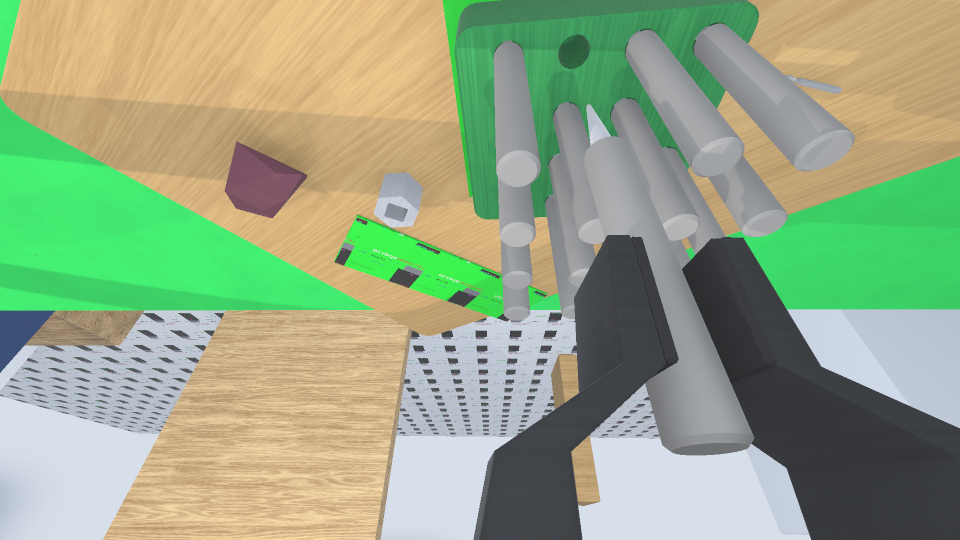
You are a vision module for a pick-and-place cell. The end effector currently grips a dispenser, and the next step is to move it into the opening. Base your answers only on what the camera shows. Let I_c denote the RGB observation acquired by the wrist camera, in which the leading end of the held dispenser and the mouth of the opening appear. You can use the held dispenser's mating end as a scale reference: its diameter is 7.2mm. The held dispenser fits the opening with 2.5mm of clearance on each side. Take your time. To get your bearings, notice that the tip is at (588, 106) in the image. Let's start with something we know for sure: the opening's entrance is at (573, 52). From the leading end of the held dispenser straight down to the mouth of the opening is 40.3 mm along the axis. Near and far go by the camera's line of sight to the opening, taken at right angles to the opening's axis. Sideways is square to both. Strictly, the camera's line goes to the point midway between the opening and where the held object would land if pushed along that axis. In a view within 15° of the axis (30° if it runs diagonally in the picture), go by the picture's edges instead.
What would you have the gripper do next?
It's lined up and straight, so guide it straight in.
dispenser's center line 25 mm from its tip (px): (604, 151)
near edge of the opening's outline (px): (568, 37)
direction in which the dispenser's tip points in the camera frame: [0.02, -0.80, 0.61]
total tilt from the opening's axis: 0°
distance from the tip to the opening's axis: 2 mm
